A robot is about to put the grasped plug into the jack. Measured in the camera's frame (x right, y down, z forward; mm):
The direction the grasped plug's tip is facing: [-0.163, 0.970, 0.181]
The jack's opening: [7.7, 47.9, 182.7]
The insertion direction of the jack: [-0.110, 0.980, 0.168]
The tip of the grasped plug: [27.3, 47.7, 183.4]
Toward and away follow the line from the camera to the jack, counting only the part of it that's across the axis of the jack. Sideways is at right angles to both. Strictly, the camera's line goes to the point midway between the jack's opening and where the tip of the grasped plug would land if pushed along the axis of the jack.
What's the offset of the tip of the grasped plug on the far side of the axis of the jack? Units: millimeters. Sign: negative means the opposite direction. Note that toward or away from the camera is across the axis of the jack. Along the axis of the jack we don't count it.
3.6
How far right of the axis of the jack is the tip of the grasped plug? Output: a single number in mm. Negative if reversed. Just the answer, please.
19.1
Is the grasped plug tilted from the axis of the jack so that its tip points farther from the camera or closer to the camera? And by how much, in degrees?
0°
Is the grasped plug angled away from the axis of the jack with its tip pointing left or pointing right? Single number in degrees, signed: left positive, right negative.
3
